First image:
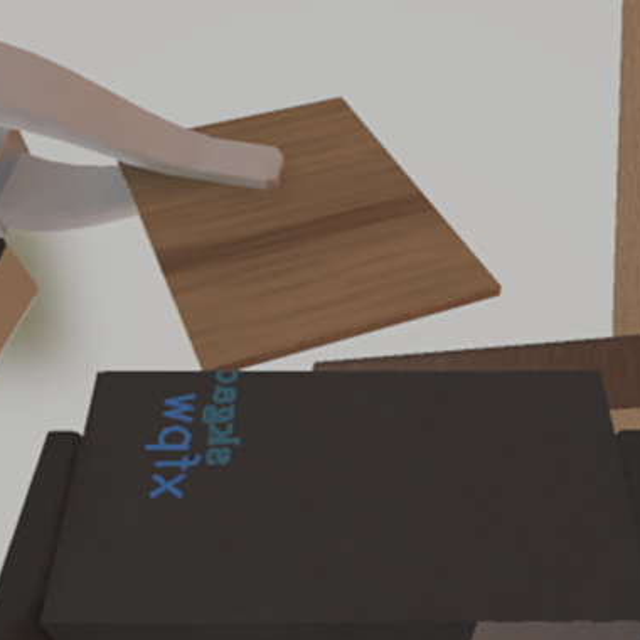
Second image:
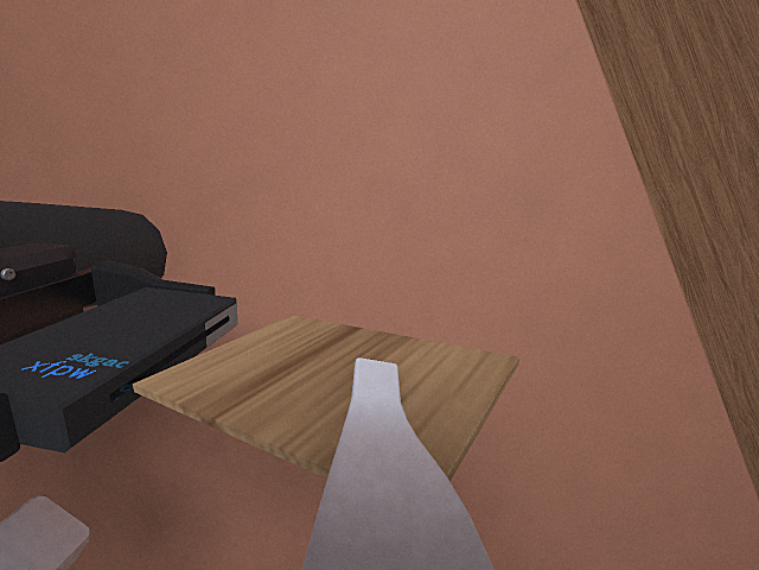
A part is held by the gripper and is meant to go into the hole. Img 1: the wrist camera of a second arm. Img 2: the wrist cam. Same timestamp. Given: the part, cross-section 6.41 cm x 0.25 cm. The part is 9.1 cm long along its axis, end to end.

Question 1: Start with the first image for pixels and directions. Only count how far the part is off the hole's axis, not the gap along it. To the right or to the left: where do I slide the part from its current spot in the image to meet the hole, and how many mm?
To the right, 1.3 mm
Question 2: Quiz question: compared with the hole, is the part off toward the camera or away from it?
Away from it
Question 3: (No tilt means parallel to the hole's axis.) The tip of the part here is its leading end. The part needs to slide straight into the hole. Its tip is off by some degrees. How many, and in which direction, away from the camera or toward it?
6 degrees, toward the camera.
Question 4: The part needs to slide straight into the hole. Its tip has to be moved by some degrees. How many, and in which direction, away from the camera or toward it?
6 degrees, away from the camera.
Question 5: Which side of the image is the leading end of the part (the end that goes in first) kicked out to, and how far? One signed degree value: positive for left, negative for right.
-22°
